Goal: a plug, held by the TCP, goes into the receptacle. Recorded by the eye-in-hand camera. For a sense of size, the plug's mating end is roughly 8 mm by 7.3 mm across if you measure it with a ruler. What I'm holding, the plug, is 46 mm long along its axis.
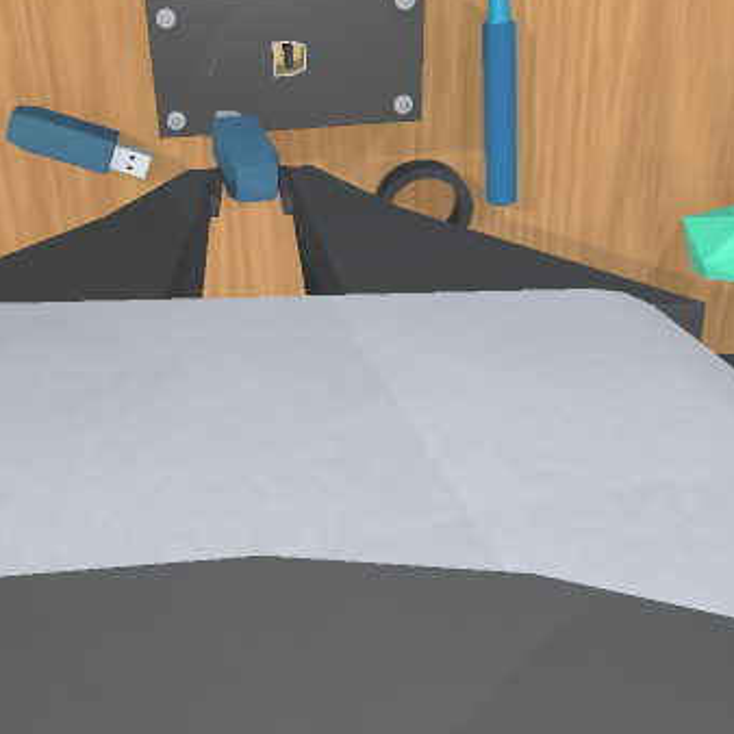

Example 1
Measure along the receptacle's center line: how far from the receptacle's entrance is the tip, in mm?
Unclear from nearly end-on: probably 0 to 13 mm. A side view would settle it.
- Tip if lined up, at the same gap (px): (290, 61)
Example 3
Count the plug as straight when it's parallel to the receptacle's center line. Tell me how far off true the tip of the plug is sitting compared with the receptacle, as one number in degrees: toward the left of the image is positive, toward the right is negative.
8.1°
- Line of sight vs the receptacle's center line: 14.1°
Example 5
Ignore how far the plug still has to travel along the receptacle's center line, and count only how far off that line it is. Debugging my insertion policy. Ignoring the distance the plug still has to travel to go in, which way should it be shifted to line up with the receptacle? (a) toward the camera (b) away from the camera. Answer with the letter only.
a
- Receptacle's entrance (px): (289, 58)
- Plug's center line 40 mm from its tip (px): (252, 174)
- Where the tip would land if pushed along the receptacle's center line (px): (228, 120)
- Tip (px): (228, 123)
